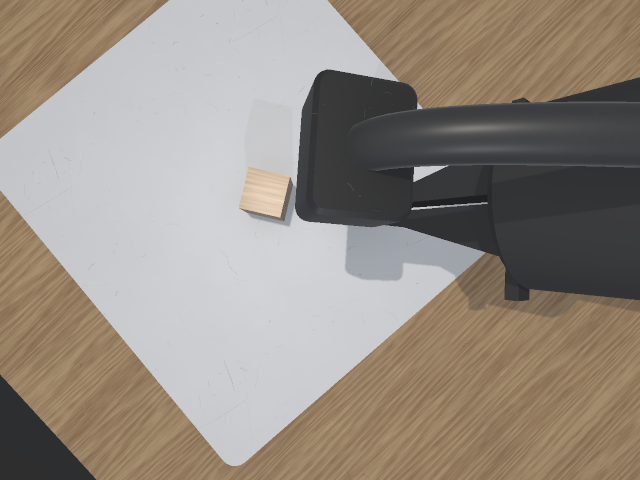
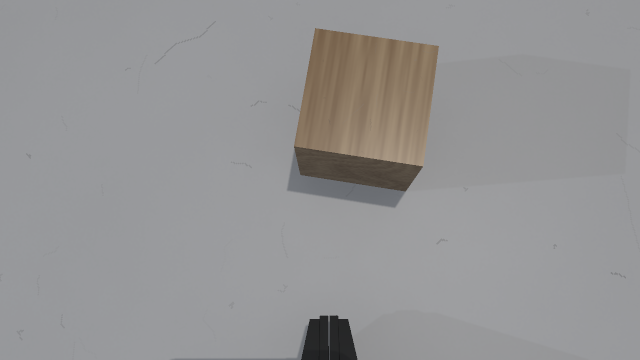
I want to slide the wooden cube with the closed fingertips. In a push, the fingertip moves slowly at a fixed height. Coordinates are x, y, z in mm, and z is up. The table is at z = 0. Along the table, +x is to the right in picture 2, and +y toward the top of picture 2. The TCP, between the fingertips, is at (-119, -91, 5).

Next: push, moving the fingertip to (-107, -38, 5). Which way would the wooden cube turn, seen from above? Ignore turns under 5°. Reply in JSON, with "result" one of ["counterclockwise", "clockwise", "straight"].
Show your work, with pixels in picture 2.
The push goes from (329, 337) to (377, 124).
In picture 2, it goes mostly up.
The center of mass is at (363, 115). Projected to the push's height, it's at (361, 126).
The push's line passes right of the center of mass.
Pushing up, right of the center of mass, turns it counterclockwise.
Answer: {"result": "counterclockwise"}
